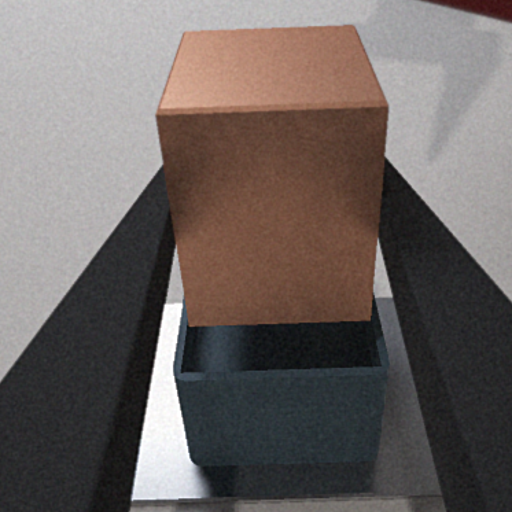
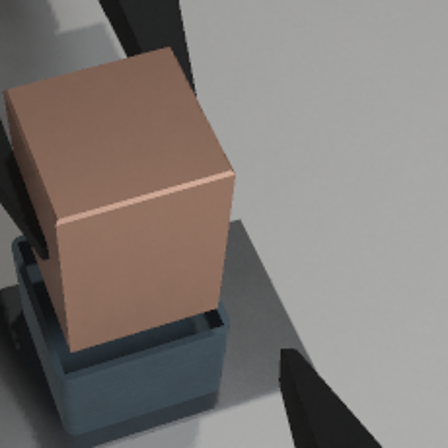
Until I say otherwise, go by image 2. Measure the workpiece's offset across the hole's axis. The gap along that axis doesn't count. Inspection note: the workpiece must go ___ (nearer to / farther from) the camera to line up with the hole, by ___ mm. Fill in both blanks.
Farther from, 2 mm
